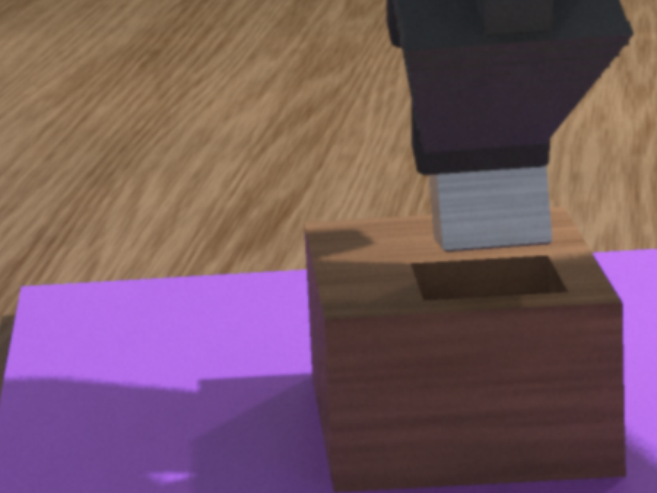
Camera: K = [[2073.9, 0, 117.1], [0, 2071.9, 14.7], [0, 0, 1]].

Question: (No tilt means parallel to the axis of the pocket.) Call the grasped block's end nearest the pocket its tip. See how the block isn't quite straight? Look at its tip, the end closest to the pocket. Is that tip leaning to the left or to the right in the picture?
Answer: Right
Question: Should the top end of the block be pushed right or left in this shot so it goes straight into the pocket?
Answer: Right.
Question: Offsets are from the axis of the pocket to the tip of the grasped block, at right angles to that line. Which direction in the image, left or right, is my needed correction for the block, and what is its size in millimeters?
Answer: Left, 1.0 mm
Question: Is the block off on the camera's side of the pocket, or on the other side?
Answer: the camera's side
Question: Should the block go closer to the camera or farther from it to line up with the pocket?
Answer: Farther
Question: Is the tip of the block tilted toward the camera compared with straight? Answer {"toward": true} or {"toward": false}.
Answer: {"toward": true}
